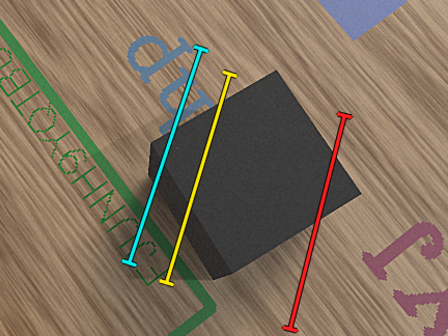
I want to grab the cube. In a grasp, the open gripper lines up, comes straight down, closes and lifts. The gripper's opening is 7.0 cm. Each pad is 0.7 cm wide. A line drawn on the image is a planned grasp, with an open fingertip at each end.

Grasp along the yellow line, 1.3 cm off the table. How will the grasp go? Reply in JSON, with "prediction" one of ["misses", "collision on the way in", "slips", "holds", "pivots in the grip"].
{"prediction": "slips"}
